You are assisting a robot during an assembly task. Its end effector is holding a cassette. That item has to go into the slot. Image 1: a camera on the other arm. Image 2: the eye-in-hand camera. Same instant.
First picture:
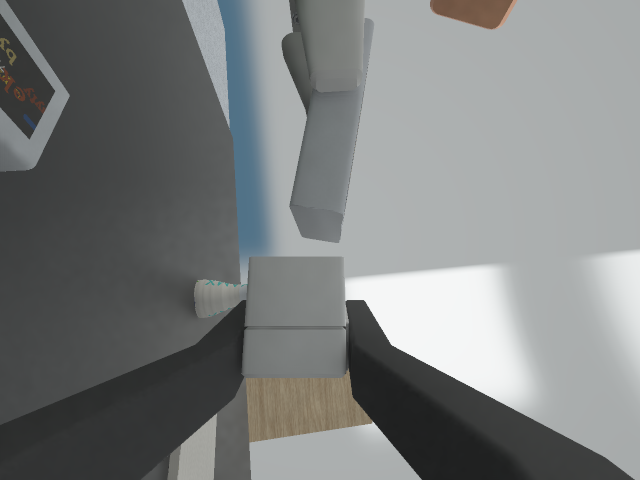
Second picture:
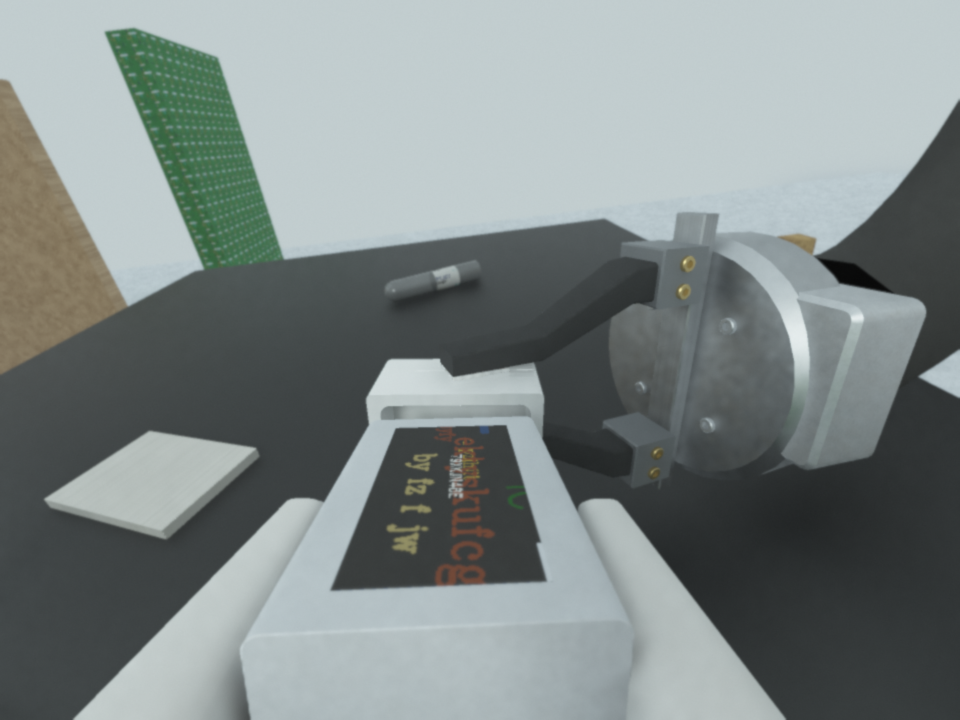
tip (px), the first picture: [318, 227]
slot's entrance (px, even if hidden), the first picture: [303, 273]
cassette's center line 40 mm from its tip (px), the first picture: [340, 105]
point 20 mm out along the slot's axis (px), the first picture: [304, 206]
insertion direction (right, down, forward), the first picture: [0.00, 0.96, -0.27]
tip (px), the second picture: [452, 446]
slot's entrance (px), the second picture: [456, 431]
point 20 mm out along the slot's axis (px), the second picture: [449, 481]
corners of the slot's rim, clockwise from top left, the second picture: [379, 405], [531, 404], [529, 455], [385, 456]
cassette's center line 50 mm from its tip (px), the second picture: [444, 642]
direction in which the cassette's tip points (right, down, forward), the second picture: [-0.05, -0.21, 0.98]
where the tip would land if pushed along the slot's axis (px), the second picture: [456, 416]
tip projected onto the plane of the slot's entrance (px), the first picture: [318, 273]

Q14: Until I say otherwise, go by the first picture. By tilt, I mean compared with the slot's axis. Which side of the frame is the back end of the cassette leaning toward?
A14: Right

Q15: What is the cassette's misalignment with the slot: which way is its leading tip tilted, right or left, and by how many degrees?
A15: Left, 9 degrees

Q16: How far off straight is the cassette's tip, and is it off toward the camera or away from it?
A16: 4°, away from the camera

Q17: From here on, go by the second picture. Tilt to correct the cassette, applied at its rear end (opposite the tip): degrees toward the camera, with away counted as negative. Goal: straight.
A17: -10°

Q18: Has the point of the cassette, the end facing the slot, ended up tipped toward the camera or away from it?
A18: Away from it
